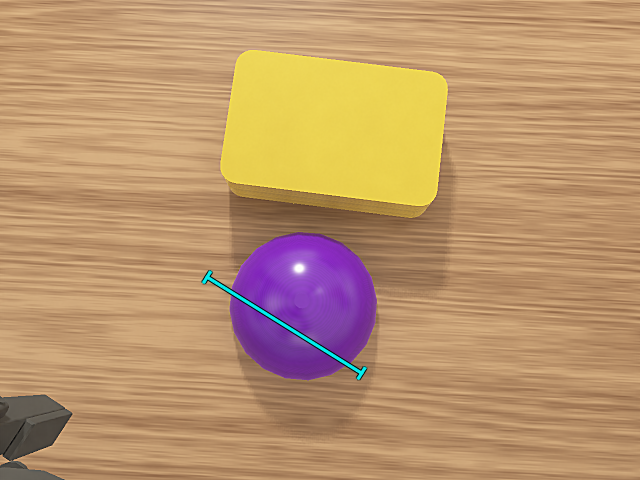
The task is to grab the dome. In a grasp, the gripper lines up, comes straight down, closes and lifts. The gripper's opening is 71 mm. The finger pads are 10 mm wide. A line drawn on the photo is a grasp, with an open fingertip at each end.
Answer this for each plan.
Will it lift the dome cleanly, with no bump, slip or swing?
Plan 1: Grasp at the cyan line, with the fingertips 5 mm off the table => Yes
